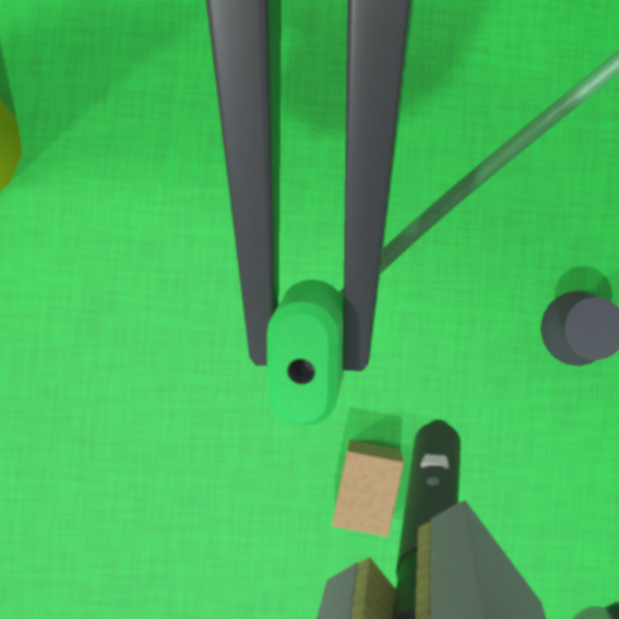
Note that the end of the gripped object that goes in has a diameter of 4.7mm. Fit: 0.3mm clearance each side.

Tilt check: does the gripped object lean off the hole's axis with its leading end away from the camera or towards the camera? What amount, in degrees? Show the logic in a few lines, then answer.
Leading end at [438, 429]
30 mm back along its center line: [430, 519]
If it were straight, that would be at [437, 516]
The difference has a component of 4.6 px away from the camera
At about 5.49 px/mm, that's 4.6 / 5.49 = 0.8 mm
Its rear end leans asin(0.8 / 30) = 2° that way, so its leading end points towards the camera
Answer: 2 degrees towards

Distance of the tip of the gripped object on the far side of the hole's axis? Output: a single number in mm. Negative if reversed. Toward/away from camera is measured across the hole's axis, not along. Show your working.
Leading end at [438, 429], hole at [301, 371]
Gap along the axis ≈ 2.7 mm
Pushed straight in, it lands at [438, 422]
Its miss has a component of 25.3 px away from the camera
Scale that way ≈ 4.75 px/mm
Offset = 25.3 / 4.75 = 5.3 mm
Answer: 5.3

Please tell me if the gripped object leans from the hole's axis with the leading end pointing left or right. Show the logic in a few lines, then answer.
Leading end at [438, 429]
30 mm back along its center line: [430, 519]
If it were straight, that would be at [437, 516]
The difference has a component of 5.5 px left
At about 6.28 px/mm, that's 5.5 / 6.28 = 0.9 mm
Its rear end leans asin(0.9 / 30) = 2° that way, so its leading end points right
Answer: right

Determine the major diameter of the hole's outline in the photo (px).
28

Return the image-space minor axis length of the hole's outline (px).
26

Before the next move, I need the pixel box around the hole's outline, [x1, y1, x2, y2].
[287, 358, 315, 384]

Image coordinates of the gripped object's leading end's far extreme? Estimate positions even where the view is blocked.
[436, 440]

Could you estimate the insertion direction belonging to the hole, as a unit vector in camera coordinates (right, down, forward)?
[0.01, -0.33, 0.94]

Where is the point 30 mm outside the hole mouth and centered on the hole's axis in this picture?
[271, 447]
